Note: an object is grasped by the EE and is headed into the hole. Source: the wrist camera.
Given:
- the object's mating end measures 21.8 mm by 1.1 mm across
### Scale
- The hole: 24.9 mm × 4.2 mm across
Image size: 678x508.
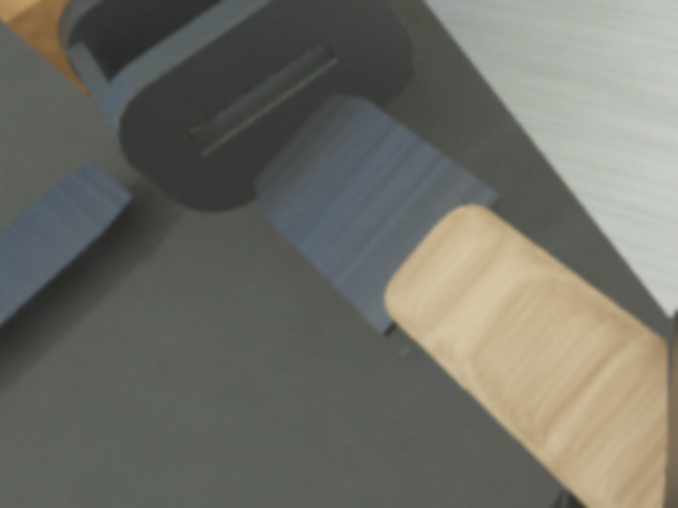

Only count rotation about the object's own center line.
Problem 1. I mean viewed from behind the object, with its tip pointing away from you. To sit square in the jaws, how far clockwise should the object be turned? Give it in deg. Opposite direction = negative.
-24
